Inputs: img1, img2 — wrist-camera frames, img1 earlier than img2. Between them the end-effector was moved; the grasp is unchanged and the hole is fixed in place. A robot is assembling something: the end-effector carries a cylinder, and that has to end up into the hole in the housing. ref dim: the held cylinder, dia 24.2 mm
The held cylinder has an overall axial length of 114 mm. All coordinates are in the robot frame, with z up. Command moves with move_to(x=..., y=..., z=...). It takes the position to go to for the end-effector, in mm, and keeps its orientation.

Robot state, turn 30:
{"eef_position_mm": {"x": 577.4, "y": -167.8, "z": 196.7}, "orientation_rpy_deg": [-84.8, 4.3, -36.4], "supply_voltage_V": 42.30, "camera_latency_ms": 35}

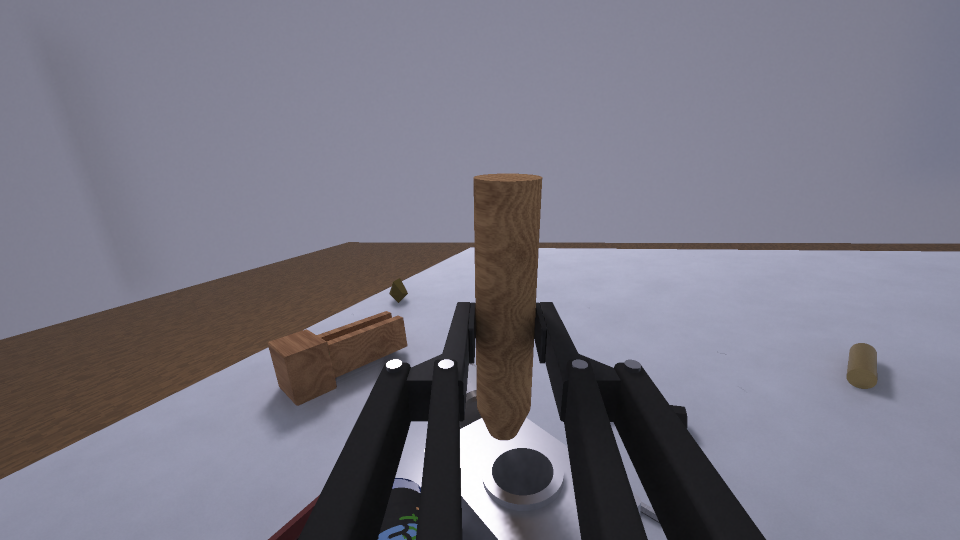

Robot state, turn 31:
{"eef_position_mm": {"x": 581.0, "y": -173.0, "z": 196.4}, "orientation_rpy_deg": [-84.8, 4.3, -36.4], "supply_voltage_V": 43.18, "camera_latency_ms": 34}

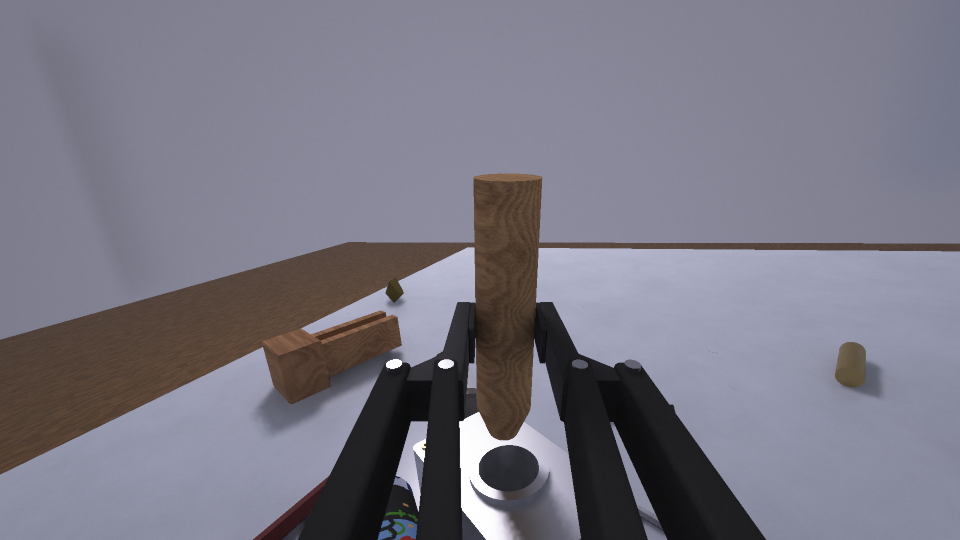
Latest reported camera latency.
34 ms
